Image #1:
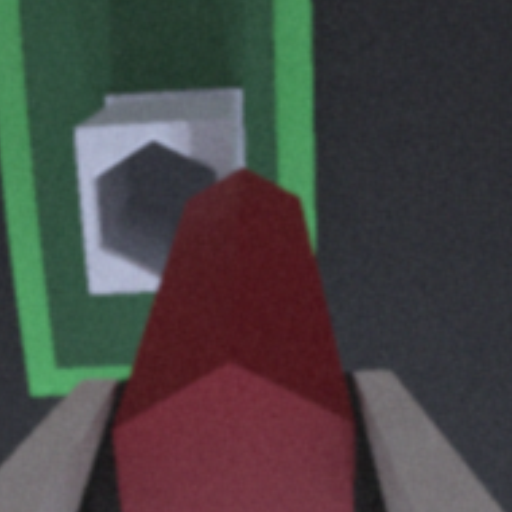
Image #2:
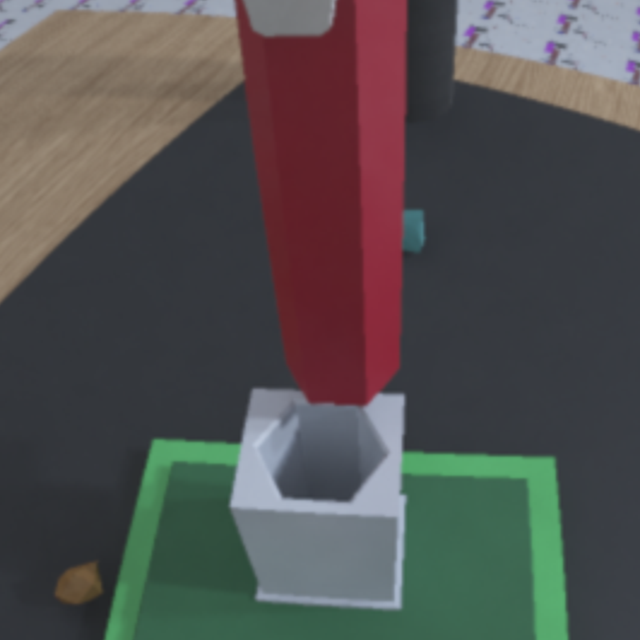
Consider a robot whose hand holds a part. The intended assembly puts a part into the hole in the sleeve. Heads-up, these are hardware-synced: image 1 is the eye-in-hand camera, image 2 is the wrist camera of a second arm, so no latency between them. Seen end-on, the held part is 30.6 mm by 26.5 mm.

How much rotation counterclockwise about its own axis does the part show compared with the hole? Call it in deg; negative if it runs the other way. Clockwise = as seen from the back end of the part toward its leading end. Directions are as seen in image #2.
0
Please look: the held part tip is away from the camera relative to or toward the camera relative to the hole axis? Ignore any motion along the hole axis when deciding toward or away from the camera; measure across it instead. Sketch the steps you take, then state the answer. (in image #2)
Image #2: leading end at (342, 365), hole at (320, 449)
Image #1: leading end at (244, 230), hole at (157, 208)
Let g be the gap along the axis, d the offset away from image #2's camera, and s the offset to the right in image #2
s ≈ 7.7 mm
In image #2 it looks 21.5 mm out along the axis: 0.54 g + 0.84 d - 0.03 s = 21.5
In image #1 it looks -4.1 mm out along the axis: 0.24 g - 0.6 d + 0.76 s = -4.1
Solving: g = 8.9 mm, d = 20.1 mm
Answer: Away
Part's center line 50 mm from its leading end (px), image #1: (242, 296)
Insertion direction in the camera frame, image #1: [-0.03, -0.43, 0.90]
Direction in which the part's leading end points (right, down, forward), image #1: [-0.03, -0.43, 0.90]
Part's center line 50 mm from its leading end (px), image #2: (332, 219)
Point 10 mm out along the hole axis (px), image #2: (318, 427)
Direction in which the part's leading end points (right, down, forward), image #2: [0.02, 0.61, 0.79]
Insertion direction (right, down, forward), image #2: [0.02, 0.61, 0.79]
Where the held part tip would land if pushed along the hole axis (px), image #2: (343, 385)
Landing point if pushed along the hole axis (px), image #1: (245, 221)
